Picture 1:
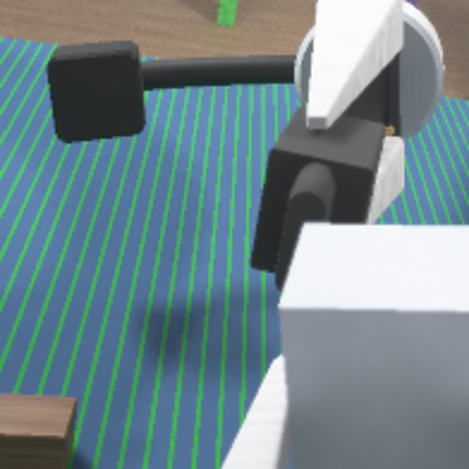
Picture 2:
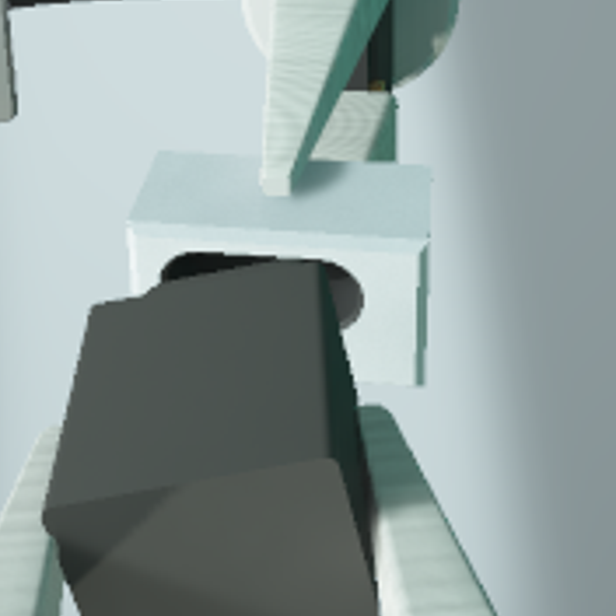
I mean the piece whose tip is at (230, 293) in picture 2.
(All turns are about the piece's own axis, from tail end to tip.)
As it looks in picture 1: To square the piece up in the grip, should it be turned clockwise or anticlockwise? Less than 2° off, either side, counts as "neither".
Anticlockwise
